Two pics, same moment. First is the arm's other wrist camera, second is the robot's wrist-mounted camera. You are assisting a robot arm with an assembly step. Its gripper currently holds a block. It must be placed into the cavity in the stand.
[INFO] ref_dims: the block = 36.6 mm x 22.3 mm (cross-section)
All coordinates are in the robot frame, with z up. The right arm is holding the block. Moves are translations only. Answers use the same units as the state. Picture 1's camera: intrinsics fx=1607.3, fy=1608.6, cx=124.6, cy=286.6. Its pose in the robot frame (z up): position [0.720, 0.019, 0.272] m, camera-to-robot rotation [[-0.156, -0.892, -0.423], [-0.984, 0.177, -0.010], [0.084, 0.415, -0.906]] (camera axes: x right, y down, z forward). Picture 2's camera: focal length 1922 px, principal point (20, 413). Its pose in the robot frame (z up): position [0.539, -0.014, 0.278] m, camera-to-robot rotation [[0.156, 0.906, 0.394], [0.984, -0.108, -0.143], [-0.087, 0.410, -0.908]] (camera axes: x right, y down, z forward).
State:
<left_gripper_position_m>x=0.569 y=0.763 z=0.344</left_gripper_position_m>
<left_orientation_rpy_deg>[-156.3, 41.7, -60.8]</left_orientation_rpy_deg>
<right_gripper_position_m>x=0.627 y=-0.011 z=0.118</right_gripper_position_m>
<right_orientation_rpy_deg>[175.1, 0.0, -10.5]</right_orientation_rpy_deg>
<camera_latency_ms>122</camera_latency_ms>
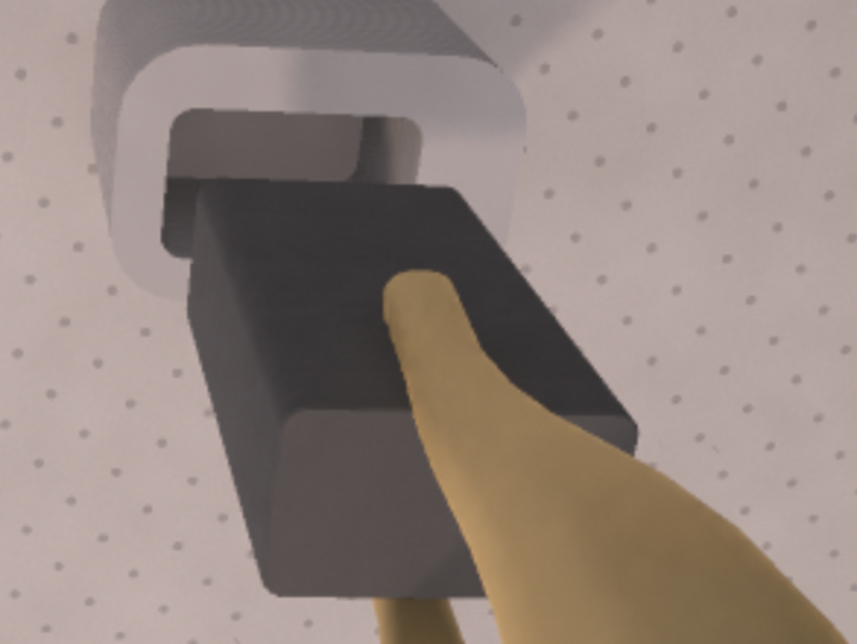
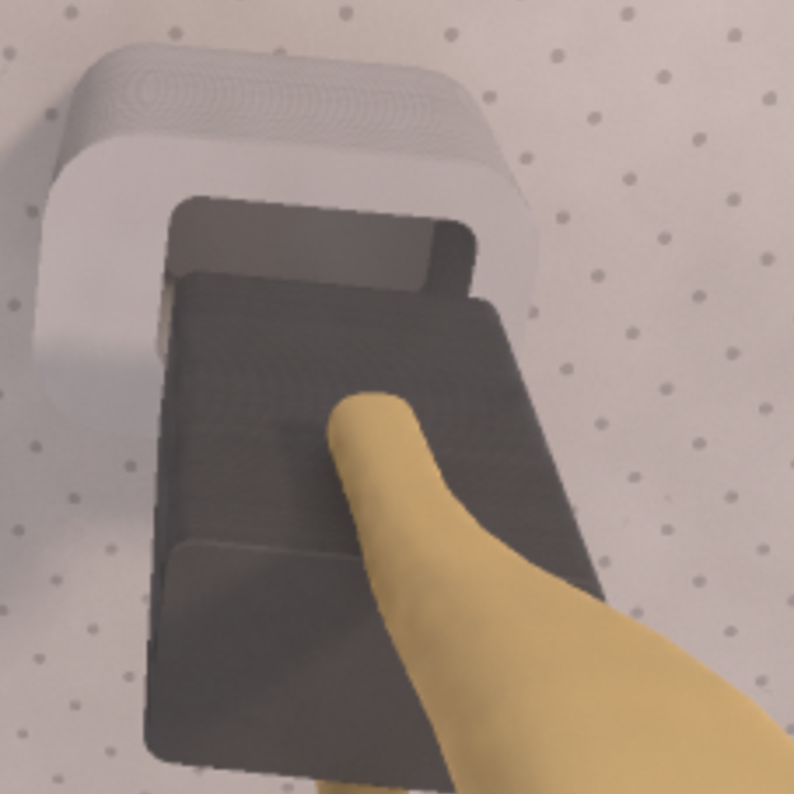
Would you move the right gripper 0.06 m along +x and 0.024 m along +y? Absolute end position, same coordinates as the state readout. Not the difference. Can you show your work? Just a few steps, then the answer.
Now at x=0.627 y=-0.011 z=0.118
Move by x=0.060 y=0.024 z=0.000
x: 0.627 + 0.060 = 0.687
y: -0.011 + 0.024 = 0.013
z: 0.118 + 0.000 = 0.118
Answer: x=0.687 y=0.013 z=0.118
